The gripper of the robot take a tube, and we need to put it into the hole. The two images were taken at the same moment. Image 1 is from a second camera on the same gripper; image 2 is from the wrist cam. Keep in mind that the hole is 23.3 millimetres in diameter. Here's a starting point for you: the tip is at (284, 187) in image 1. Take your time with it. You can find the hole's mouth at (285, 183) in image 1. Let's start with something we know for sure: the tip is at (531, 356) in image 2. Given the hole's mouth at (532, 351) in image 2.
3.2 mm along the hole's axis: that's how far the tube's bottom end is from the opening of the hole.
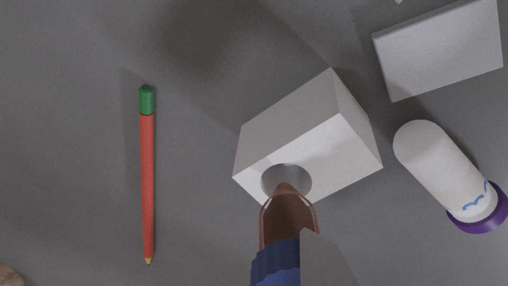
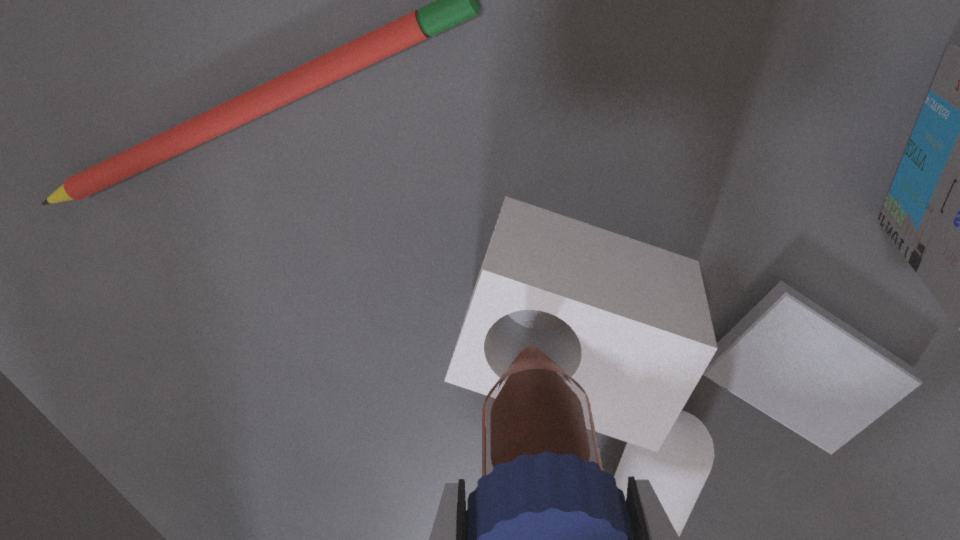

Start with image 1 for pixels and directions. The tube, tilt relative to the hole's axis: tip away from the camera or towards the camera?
away
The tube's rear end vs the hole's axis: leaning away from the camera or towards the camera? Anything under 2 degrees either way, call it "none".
towards
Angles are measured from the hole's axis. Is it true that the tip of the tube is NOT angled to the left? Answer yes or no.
no
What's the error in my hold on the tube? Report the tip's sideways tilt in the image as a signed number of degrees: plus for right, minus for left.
-4.2°
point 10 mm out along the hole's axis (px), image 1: (285, 199)
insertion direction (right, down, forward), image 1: [0.07, -0.59, 0.81]
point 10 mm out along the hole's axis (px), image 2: (528, 377)
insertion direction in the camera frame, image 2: [0.15, -0.48, 0.86]
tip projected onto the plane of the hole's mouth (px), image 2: (532, 348)
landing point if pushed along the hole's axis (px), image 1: (284, 182)
